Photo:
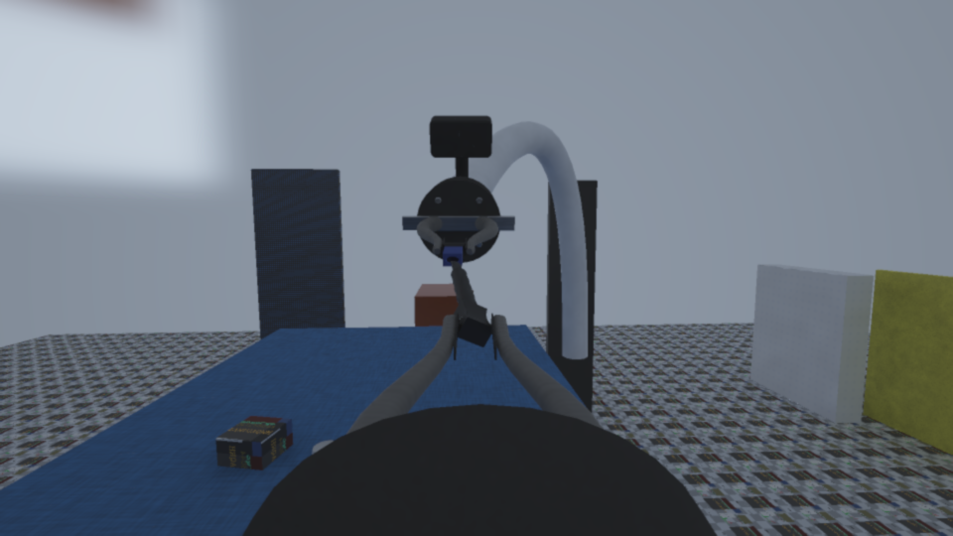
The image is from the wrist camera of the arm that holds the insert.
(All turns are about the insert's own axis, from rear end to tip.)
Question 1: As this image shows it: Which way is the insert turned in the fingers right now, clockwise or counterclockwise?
Clockwise
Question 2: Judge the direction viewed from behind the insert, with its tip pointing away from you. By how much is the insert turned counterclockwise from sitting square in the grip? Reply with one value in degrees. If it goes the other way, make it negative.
-27.8
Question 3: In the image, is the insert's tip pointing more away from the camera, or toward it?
Away
